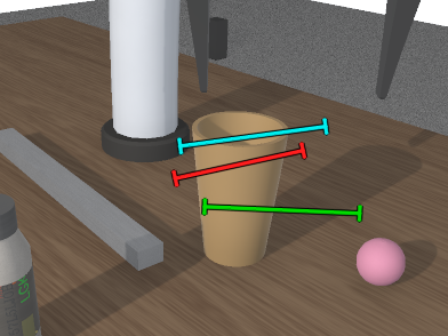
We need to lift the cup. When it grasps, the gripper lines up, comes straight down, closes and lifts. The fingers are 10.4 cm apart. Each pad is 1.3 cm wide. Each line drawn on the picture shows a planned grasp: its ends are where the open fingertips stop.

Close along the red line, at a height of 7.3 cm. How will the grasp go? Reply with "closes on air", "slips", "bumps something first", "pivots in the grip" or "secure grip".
secure grip
